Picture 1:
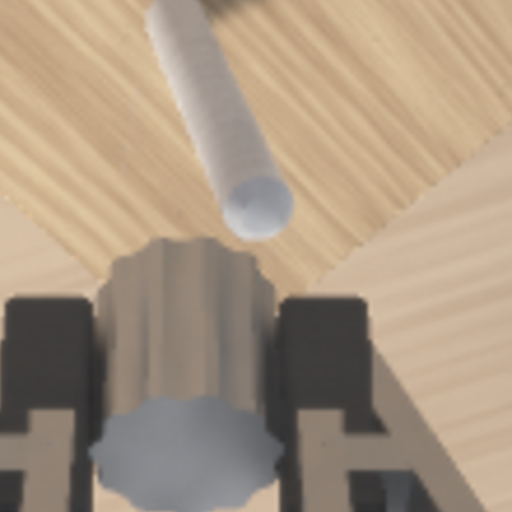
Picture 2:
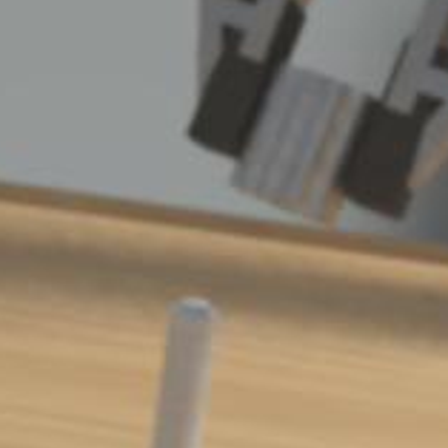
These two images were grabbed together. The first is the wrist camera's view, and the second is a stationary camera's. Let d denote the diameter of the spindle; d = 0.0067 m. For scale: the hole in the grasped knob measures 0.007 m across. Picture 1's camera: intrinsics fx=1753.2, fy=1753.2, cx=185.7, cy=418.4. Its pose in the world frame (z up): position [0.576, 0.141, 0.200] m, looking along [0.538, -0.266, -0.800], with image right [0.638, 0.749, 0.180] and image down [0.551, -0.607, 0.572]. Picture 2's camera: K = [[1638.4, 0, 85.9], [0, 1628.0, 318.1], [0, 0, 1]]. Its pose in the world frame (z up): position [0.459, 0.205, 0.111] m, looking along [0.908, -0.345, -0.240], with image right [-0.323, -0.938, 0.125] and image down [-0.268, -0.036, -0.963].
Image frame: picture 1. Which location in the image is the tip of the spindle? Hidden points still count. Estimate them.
[262, 216]

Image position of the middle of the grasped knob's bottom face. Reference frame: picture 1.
[186, 300]

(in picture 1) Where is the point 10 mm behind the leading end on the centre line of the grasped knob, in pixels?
[186, 389]

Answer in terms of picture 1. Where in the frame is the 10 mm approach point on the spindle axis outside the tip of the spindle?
[287, 270]

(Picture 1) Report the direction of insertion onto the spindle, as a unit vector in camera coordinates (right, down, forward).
[-0.18, -0.57, 0.80]

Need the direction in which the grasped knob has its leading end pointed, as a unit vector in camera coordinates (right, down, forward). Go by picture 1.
[0.00, -0.76, 0.65]

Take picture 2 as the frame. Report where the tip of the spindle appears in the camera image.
[195, 302]

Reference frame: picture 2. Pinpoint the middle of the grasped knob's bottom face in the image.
[280, 206]

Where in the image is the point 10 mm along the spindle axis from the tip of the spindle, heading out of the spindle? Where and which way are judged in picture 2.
[206, 230]

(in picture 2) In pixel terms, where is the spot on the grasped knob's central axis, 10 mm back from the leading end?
[309, 135]

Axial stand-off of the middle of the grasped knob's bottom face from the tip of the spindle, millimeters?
15.3 mm

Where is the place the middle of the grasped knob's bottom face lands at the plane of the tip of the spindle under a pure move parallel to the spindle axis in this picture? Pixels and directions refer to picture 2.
[263, 318]

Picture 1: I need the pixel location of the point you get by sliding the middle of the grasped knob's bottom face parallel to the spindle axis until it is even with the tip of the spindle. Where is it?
[156, 213]

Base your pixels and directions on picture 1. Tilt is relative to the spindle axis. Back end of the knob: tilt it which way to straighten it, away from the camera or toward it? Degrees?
Toward the camera, 10°

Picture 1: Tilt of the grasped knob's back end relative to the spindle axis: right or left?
Left

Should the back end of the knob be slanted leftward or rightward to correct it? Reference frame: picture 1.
It should be slanted rightward.

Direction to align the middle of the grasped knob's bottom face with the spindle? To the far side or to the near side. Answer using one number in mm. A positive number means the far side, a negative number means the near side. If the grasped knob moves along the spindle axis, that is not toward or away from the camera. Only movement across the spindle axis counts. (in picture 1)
4.5

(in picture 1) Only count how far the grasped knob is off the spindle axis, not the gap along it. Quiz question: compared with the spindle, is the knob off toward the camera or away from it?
Toward it

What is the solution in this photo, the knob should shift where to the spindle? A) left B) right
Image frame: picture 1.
B

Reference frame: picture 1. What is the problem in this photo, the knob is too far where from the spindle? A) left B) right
A

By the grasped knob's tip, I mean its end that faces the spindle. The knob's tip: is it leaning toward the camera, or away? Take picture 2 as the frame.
toward

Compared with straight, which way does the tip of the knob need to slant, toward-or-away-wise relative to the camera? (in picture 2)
Away from the camera

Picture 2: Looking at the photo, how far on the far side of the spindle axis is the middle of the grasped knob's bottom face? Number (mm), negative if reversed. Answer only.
-3.7
